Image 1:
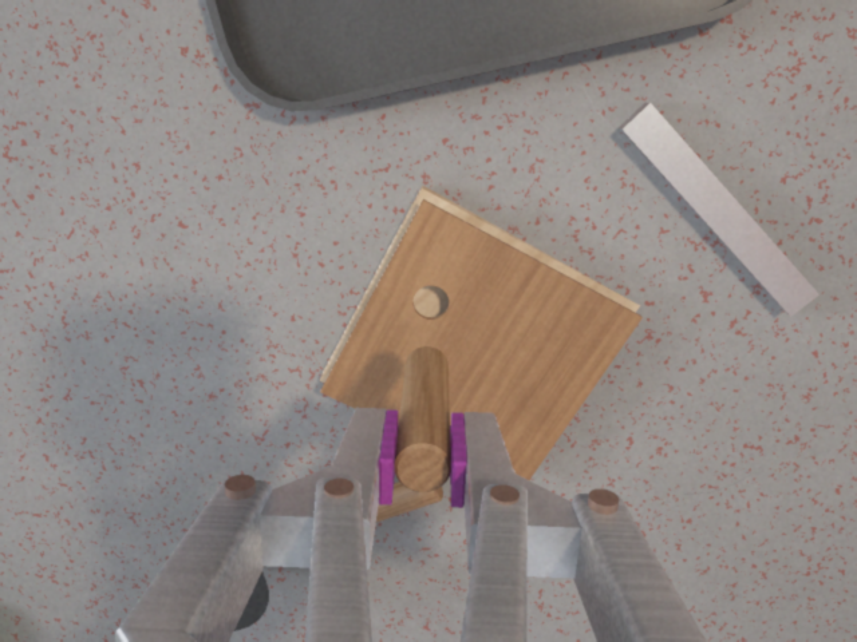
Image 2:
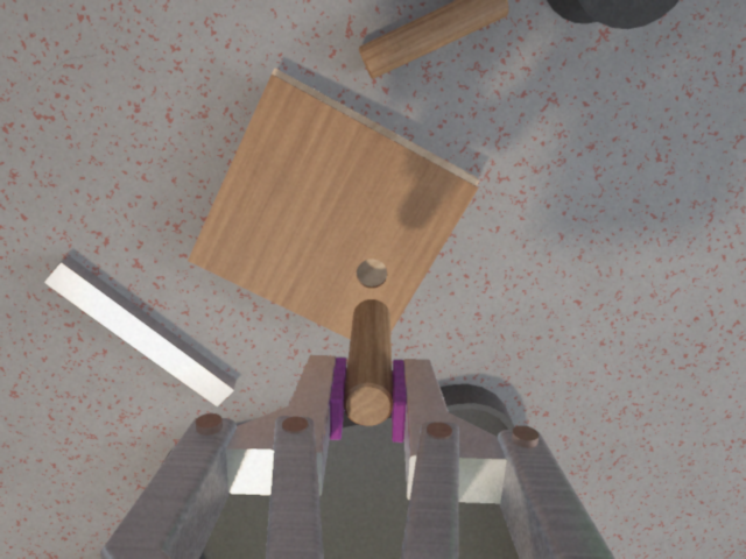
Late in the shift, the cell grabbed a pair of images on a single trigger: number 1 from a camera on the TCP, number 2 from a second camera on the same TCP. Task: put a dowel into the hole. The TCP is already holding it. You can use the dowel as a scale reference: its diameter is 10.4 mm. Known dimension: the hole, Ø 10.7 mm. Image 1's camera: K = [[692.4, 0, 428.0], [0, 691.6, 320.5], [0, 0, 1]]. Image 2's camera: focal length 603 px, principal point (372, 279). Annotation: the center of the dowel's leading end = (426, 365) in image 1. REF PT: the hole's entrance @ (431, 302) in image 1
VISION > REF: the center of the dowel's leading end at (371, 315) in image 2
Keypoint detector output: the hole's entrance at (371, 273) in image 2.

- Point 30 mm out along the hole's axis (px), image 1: (429, 342)
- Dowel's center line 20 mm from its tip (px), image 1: (425, 404)
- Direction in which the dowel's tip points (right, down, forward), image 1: [0.01, -0.36, 0.93]
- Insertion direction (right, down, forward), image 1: [0.01, -0.36, 0.93]
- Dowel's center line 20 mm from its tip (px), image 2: (370, 349)
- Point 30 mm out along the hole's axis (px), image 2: (370, 309)
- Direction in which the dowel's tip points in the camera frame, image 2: [0.01, -0.36, 0.93]
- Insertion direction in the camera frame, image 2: [0.01, -0.36, 0.93]
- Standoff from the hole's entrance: 39 mm
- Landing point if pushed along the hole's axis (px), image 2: (373, 267)
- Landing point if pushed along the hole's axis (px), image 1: (429, 309)
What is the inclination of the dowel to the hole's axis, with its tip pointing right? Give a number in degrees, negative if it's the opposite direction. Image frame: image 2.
0.0
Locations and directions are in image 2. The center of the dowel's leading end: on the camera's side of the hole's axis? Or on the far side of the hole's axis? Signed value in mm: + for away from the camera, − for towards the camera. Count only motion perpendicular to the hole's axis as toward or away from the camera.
-2
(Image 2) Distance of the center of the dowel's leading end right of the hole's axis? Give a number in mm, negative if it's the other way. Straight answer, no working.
1
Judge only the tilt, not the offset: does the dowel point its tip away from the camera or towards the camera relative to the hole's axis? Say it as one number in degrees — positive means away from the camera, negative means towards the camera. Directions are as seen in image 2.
0.0
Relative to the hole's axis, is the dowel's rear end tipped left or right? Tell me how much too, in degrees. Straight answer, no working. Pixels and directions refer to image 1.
0.0°
